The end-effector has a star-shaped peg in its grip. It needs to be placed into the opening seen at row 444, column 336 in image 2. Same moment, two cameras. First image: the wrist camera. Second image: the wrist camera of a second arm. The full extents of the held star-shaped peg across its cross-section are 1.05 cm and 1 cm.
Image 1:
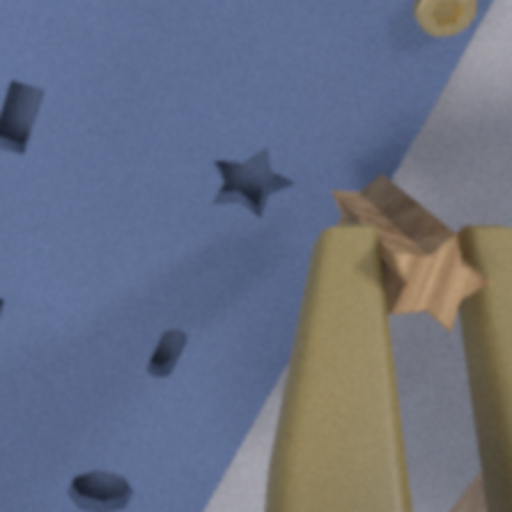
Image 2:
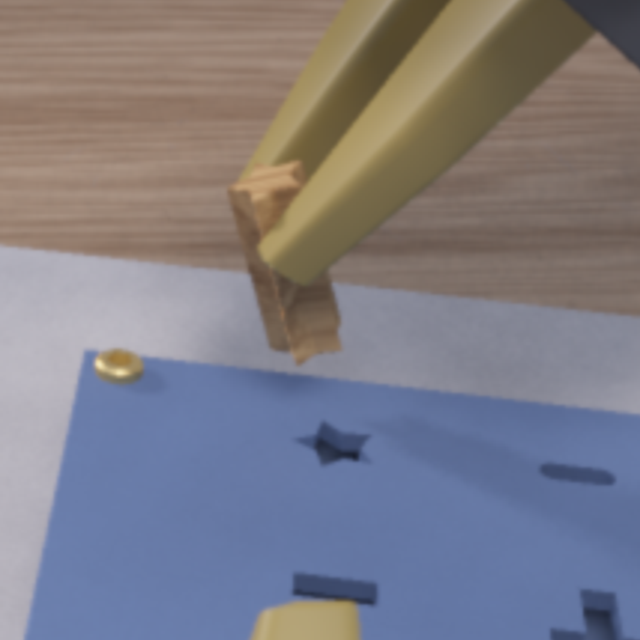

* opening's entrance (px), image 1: (249, 183)
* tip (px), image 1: (365, 214)
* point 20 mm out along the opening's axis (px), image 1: (268, 278)
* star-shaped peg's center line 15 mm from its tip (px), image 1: (401, 249)
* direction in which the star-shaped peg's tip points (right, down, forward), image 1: [0.03, -0.20, 0.98]
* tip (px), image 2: (310, 344)
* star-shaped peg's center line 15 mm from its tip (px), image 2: (287, 254)
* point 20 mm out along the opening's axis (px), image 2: (359, 317)
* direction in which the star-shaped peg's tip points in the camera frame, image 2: [0.32, 0.76, 0.56]
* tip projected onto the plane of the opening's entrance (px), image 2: (302, 391)
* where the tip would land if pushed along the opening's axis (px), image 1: (353, 179)

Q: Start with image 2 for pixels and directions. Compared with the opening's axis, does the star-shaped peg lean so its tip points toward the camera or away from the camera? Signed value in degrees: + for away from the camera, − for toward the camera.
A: 6

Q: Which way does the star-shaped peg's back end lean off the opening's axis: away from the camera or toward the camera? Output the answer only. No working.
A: toward

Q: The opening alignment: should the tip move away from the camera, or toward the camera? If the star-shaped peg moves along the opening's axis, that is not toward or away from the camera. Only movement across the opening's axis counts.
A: toward

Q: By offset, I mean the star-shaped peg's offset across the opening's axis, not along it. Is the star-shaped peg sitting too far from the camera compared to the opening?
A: Yes

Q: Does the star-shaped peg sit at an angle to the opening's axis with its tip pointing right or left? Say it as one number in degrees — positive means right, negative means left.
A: 19

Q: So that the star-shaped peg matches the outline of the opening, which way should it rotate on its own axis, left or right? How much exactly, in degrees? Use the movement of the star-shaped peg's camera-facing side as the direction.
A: left, 1°

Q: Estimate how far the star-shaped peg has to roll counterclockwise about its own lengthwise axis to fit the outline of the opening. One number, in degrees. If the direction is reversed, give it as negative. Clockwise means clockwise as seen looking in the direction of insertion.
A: -1

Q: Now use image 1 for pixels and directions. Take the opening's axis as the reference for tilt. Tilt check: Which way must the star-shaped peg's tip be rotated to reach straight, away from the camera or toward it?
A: The tip must be rotated 19° toward the camera.

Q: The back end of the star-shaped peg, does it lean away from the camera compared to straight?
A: No
